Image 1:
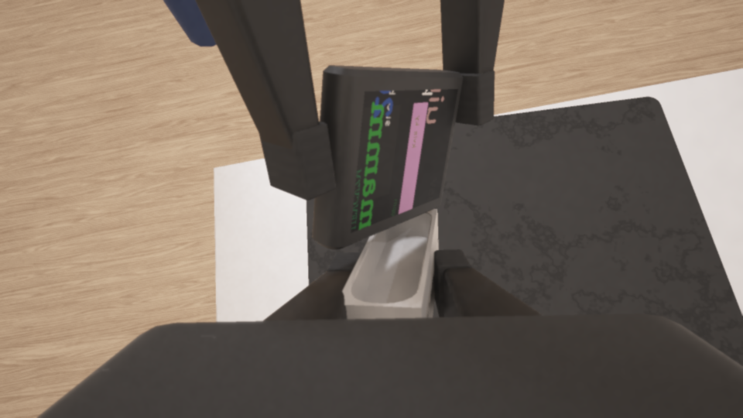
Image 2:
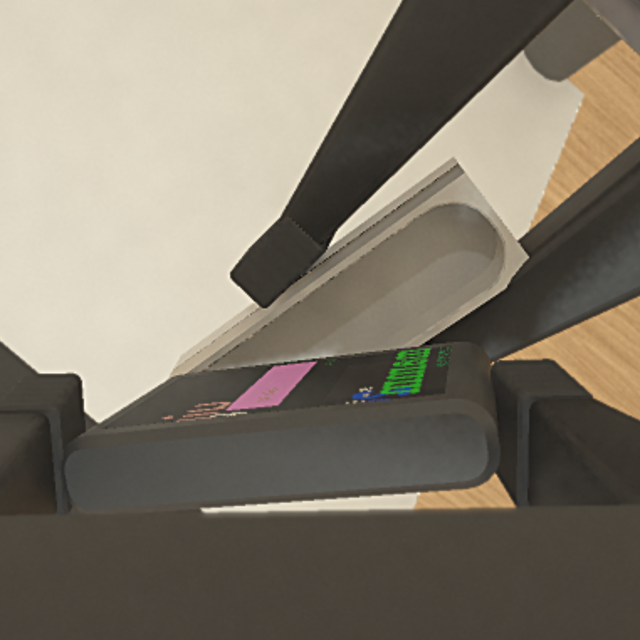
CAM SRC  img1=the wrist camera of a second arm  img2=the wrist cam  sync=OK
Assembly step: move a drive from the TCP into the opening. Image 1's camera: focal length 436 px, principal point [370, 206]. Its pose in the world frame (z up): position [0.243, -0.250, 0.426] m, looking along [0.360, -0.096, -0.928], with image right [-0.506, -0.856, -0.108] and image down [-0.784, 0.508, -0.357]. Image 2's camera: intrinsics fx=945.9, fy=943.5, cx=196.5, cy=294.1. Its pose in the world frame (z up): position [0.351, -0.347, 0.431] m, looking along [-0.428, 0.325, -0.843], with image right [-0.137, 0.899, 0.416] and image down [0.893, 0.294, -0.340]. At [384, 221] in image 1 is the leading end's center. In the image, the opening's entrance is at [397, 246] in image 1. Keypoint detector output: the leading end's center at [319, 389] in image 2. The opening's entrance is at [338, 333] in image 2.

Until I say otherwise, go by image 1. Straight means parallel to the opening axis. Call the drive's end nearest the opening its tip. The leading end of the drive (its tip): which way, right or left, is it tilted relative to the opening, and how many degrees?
Left, 11°
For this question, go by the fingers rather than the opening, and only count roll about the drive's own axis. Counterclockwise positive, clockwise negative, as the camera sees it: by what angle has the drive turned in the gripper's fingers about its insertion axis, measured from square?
7°
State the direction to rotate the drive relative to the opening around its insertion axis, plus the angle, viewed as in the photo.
counterclockwise, 27°
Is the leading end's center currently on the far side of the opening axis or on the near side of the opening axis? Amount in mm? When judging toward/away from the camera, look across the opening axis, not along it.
Far side, 9 mm
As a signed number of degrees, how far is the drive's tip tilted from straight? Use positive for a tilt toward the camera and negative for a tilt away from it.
-2°
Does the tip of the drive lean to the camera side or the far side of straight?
It leans to the far side, by 2°.
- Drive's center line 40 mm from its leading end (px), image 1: [400, 99]
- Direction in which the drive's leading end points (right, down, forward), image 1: [-0.11, 0.93, 0.35]
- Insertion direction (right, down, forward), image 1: [0.08, 0.94, 0.32]
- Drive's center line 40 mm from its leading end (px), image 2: [275, 447]
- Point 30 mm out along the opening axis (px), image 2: [333, 391]
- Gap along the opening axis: 5 mm
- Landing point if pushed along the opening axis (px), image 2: [320, 379]
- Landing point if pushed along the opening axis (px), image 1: [385, 236]
